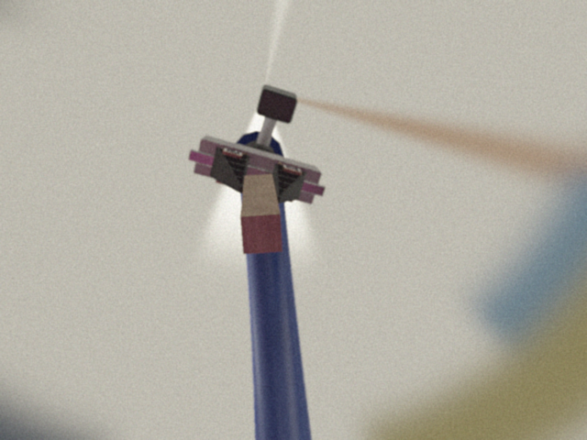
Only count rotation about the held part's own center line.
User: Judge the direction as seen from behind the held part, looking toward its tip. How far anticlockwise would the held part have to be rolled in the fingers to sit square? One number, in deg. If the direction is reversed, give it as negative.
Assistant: 19
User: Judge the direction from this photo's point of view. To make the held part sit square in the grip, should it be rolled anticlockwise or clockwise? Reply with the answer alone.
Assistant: clockwise
